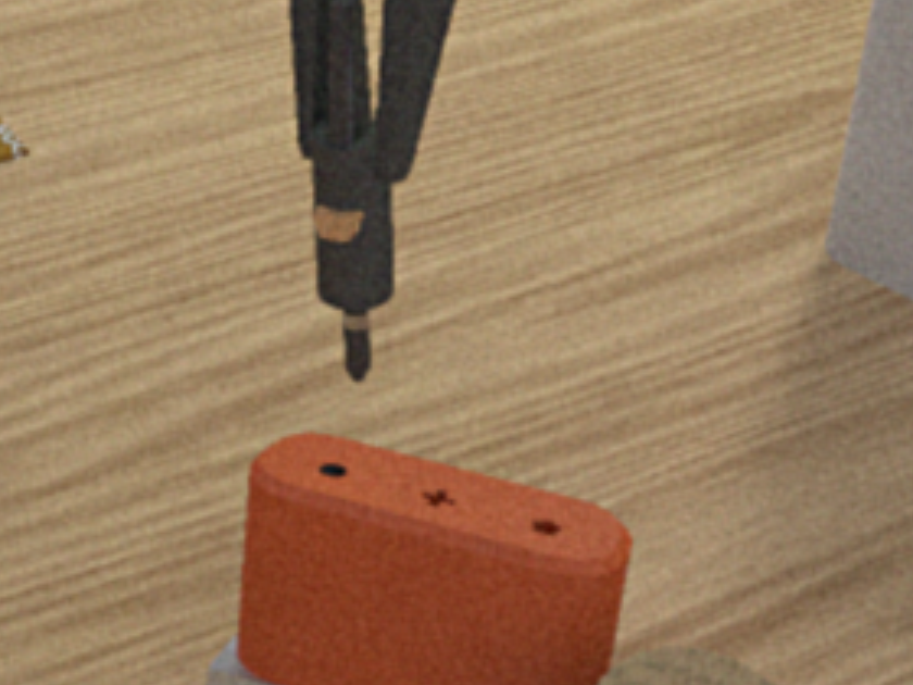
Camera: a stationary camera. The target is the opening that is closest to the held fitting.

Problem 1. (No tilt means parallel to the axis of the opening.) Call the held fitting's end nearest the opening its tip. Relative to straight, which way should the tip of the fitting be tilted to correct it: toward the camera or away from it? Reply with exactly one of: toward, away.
toward
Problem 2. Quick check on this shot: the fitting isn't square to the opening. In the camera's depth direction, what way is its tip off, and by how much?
Away from the camera, 8°
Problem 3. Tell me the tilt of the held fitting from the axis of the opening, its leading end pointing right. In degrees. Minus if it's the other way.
+6
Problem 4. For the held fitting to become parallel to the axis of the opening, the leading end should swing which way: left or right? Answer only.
left
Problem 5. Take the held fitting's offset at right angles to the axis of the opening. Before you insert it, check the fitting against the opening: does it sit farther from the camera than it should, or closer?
Closer
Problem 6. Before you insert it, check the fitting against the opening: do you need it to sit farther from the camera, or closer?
Farther
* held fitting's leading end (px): [358, 379]
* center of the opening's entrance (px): [333, 470]
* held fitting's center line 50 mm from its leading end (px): [348, 40]
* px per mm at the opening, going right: 7.0
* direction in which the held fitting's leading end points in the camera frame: [0.02, 0.87, 0.50]
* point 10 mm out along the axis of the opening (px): [339, 408]
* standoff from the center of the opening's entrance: 15.5 mm
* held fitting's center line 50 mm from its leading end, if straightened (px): [393, 25]
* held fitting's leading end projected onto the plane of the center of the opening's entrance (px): [348, 477]
